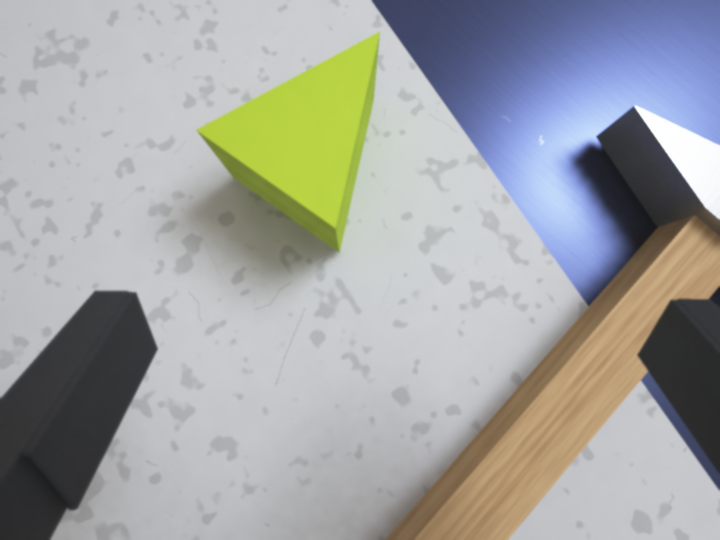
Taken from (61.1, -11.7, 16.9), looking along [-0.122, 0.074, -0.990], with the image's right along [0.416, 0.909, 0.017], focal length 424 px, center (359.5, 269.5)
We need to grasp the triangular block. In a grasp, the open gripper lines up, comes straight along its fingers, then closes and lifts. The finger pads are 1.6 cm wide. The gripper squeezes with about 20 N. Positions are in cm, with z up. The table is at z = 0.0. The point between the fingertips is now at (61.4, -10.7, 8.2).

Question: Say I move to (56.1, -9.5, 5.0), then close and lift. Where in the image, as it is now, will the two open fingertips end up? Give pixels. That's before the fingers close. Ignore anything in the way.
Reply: (175, 141) and (522, 148)

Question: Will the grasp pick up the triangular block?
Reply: No

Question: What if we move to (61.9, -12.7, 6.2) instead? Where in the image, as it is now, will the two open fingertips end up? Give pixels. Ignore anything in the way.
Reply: (120, 376) and (538, 381)

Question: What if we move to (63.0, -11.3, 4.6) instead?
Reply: (211, 384) and (574, 388)

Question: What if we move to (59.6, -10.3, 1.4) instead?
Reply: (230, 274) and (508, 278)
